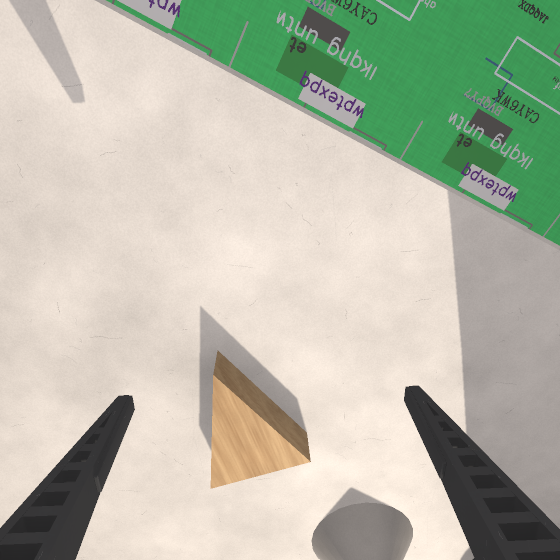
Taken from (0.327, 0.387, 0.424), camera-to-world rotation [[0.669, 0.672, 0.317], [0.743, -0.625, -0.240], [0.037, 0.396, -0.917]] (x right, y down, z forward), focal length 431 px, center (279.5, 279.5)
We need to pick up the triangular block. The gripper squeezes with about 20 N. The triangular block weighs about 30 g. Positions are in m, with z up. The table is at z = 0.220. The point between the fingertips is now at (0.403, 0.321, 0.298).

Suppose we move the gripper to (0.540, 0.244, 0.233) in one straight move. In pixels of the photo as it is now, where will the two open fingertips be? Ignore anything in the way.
(249, 526) and (400, 519)

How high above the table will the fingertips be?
0.013 m

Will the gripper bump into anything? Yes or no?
No
